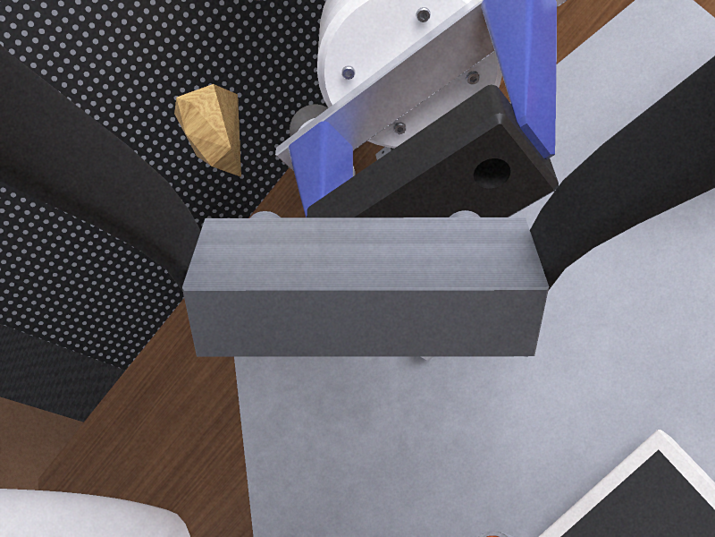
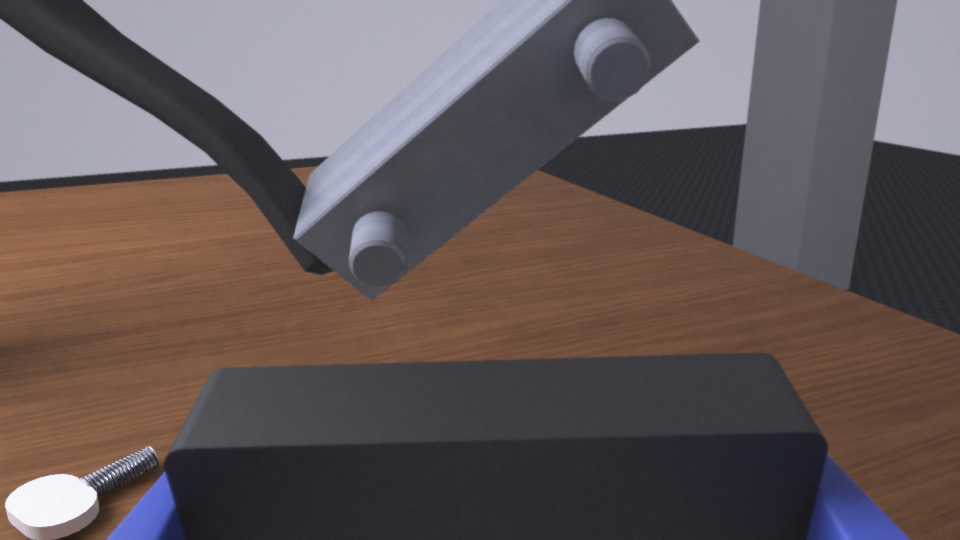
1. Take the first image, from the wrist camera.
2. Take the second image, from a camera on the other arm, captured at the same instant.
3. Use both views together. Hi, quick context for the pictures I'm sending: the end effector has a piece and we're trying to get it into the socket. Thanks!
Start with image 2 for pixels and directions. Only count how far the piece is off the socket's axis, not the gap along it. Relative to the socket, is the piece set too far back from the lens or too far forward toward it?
Too far forward toward the lens, 26.1 mm.

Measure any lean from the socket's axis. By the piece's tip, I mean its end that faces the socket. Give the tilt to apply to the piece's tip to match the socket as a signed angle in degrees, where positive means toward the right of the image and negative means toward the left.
-4°

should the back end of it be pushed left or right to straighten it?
right

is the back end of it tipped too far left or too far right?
left

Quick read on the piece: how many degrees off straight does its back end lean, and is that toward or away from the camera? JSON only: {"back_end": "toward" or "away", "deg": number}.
{"back_end": "toward", "deg": 6}
